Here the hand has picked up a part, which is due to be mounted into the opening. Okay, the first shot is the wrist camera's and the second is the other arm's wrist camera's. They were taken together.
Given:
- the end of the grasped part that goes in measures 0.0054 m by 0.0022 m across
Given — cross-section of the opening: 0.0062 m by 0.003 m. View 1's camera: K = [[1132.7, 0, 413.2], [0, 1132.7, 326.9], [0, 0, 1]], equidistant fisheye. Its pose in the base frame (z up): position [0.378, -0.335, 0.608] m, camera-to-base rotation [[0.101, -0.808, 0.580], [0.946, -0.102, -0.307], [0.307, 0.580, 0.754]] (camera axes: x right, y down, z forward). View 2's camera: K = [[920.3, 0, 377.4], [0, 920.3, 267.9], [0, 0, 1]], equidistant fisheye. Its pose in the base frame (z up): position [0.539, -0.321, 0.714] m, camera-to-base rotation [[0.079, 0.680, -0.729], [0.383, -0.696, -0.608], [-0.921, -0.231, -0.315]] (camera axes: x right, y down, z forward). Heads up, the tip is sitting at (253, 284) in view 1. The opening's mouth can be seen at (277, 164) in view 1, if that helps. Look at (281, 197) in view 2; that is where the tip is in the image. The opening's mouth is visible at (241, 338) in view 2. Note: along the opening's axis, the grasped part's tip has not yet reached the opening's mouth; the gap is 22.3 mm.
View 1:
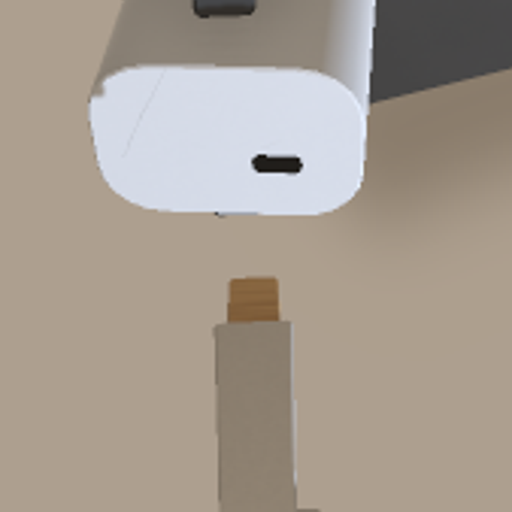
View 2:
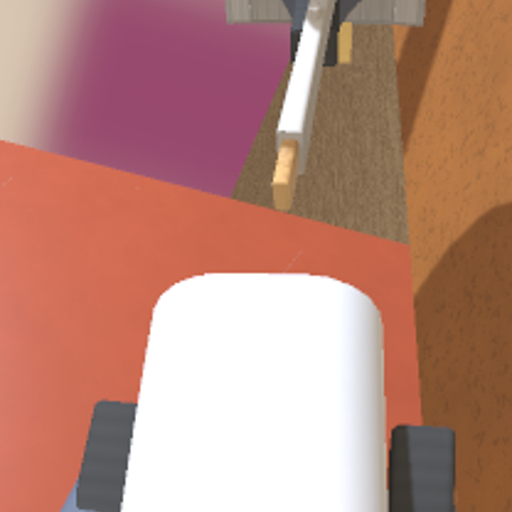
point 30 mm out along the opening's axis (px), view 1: (250, 359)
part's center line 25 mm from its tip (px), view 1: (257, 469)
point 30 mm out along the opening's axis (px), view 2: (261, 154)
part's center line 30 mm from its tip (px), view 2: (314, 39)
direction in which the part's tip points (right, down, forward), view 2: [-0.09, 0.81, -0.58]
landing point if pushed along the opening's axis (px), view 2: (270, 340)
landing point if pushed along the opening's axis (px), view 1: (273, 145)
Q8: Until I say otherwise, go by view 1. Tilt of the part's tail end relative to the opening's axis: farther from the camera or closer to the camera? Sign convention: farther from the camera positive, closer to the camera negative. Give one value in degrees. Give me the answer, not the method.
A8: -7
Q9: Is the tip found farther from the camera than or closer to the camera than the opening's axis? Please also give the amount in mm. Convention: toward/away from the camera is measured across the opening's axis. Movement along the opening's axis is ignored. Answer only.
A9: closer, 3.0 mm
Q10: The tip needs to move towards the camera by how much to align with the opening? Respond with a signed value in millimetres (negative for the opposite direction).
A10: -3.0
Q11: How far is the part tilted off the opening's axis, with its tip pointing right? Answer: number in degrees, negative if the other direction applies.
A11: -6
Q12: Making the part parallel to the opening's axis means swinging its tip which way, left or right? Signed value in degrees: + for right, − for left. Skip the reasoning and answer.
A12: +6
